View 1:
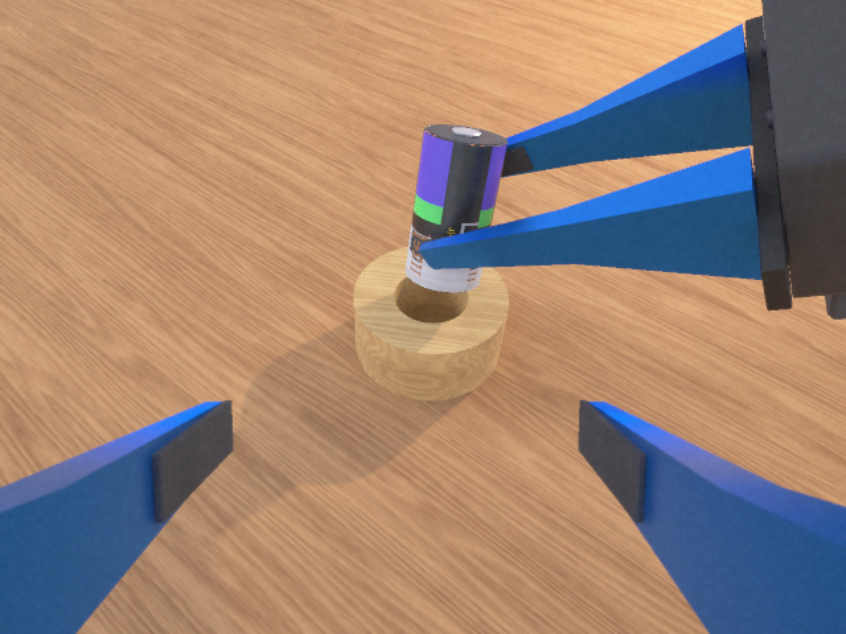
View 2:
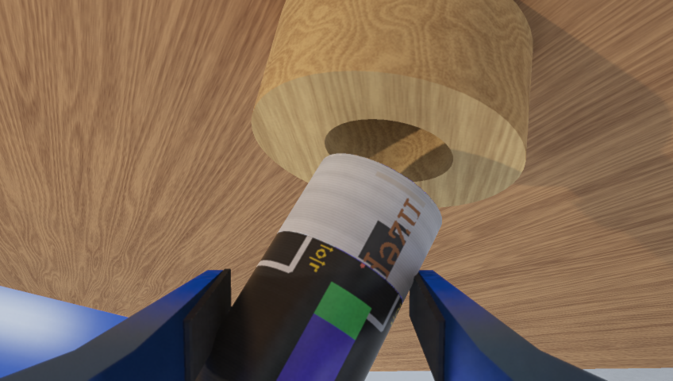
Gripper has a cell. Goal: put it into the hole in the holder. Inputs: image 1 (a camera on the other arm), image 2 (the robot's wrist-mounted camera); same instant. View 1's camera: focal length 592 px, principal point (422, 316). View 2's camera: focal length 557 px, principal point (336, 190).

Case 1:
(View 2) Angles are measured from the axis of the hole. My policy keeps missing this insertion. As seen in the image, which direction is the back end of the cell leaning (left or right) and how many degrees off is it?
Left, 18 degrees

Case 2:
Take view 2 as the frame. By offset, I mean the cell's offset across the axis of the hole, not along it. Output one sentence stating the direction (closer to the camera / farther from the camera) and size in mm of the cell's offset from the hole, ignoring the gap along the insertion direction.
The cell is 4 mm closer to the camera.

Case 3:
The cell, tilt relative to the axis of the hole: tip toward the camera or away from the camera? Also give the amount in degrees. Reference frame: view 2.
Away, 1 degree

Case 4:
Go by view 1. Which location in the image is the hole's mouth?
(431, 296)

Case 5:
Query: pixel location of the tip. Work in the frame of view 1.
(442, 275)

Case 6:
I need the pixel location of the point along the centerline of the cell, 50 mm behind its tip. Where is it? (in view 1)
(461, 162)

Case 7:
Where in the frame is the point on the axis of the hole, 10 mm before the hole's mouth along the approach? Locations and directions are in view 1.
(432, 280)

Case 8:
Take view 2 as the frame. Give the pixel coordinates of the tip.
(380, 194)

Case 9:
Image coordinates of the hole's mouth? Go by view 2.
(387, 153)

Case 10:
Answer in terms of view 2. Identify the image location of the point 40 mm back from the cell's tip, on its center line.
(298, 341)

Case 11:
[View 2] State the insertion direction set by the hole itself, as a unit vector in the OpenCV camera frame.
[0.19, -0.90, 0.39]

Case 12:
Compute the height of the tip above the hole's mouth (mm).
14 mm

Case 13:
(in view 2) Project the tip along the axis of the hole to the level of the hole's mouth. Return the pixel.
(388, 145)

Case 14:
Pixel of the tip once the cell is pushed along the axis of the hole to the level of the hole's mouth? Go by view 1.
(440, 297)

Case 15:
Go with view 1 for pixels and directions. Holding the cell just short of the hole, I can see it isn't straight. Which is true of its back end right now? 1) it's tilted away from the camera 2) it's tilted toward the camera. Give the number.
1

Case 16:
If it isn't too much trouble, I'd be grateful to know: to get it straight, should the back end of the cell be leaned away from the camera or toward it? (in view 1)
Toward

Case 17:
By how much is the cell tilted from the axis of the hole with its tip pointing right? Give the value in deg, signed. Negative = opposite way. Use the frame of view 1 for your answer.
-4

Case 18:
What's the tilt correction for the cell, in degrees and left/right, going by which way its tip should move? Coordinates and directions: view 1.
4° right
